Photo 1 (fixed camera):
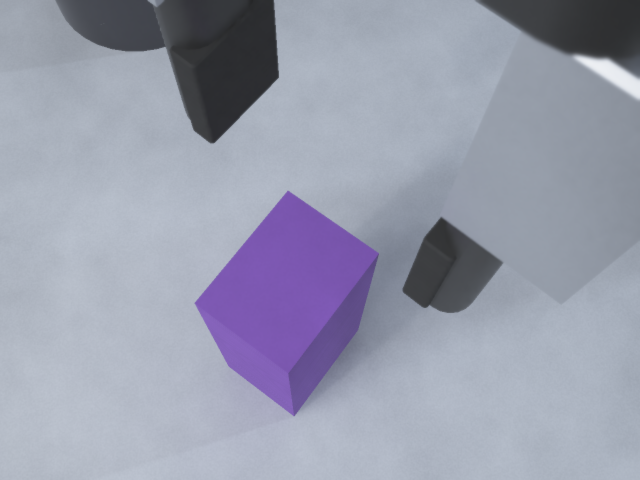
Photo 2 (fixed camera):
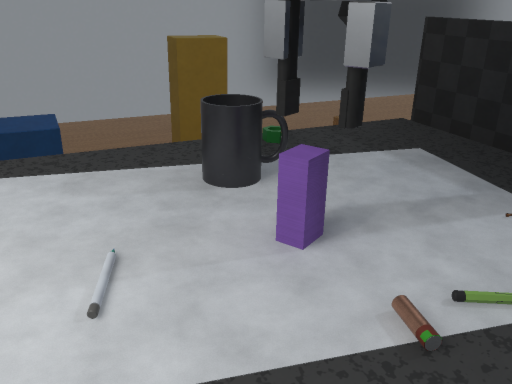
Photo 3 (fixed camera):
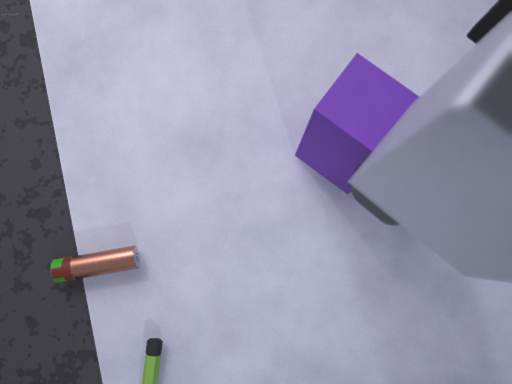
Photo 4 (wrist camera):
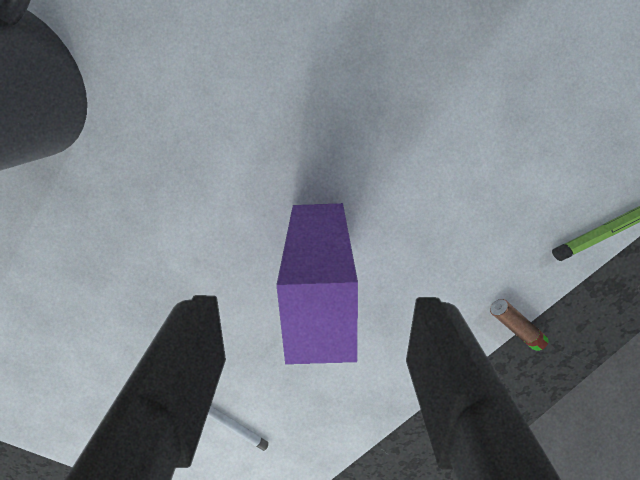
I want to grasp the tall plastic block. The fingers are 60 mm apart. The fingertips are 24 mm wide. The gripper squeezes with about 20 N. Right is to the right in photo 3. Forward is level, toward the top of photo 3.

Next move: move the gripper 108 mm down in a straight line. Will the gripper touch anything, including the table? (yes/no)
no
